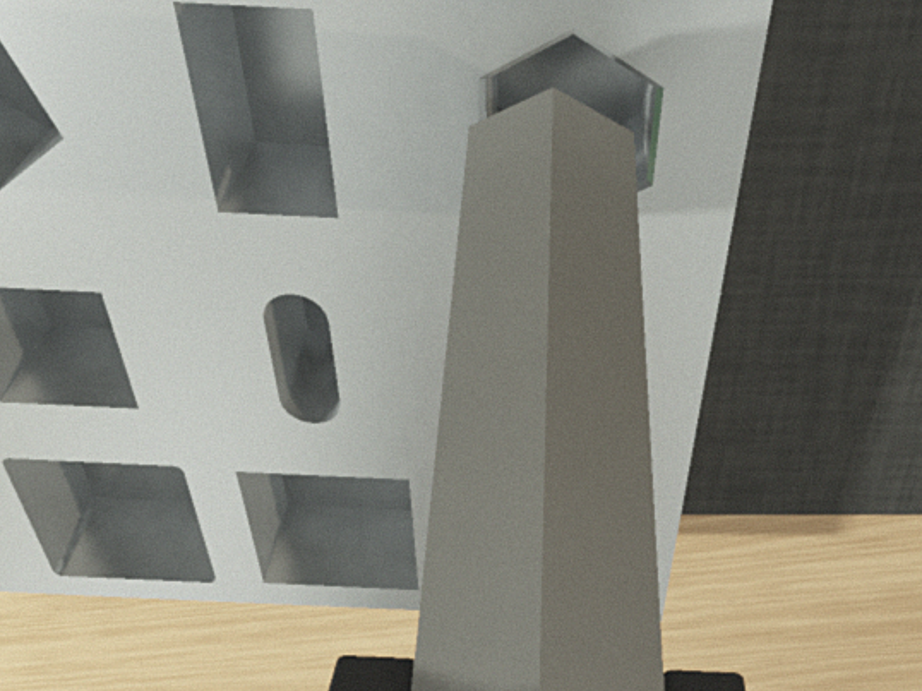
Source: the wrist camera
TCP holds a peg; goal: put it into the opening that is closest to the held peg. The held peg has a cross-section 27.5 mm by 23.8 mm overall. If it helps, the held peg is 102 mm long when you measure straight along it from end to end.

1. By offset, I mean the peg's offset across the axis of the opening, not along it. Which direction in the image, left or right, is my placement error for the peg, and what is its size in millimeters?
Left, 2.5 mm

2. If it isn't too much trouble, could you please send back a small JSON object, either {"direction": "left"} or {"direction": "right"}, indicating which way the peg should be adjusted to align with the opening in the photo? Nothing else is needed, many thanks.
{"direction": "right"}

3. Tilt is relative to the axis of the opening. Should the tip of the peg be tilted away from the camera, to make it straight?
Yes

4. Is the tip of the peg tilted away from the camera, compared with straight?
No

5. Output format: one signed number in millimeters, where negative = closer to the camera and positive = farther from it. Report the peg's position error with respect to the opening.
2.4

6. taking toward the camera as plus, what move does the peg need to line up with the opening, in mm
+2.4 mm
